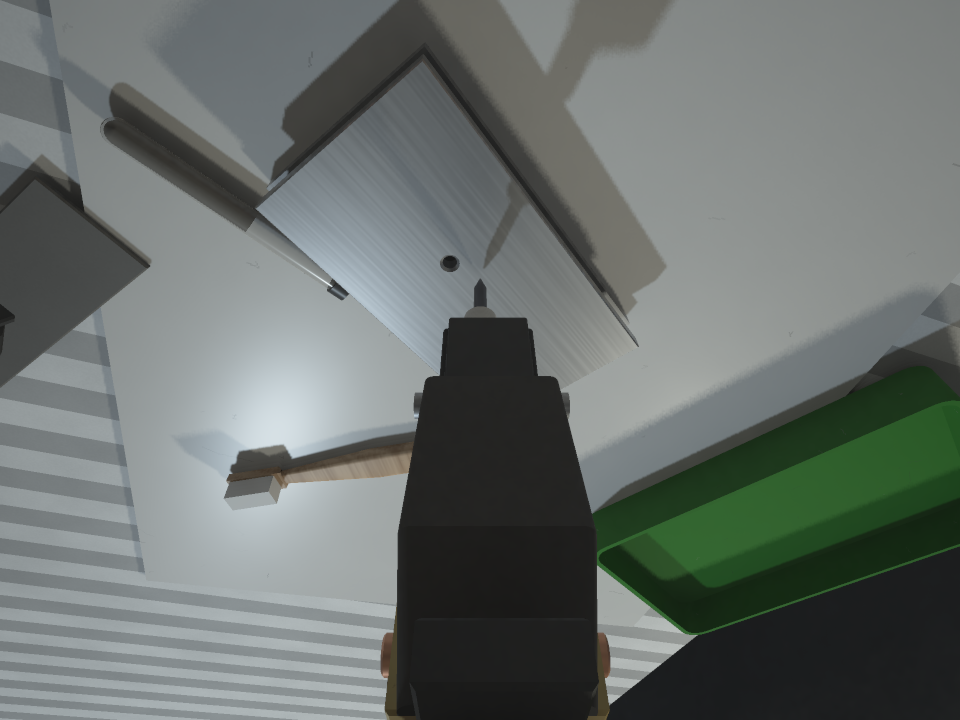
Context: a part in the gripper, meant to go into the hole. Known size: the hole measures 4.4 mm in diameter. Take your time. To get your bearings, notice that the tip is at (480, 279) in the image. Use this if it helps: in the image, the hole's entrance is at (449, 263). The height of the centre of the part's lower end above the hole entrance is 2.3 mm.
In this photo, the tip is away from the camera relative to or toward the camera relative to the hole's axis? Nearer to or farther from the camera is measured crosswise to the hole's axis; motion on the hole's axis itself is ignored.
away
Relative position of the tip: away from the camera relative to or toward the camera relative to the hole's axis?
away
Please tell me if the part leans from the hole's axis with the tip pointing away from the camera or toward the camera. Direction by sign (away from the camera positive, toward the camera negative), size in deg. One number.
0
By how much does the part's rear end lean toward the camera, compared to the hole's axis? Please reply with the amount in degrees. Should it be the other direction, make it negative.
0
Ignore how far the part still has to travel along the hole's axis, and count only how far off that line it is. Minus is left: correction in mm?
-9 mm
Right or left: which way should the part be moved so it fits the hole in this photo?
left
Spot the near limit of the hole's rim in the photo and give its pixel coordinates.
(449, 257)
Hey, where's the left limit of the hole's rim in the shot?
(442, 263)
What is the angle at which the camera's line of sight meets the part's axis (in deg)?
31°
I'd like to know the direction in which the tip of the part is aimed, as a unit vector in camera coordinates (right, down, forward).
[0.00, -0.64, 0.77]
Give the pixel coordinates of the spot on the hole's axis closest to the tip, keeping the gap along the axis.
(449, 267)
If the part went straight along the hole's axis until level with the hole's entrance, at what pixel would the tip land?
(479, 275)
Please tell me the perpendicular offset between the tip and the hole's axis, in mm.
10 mm
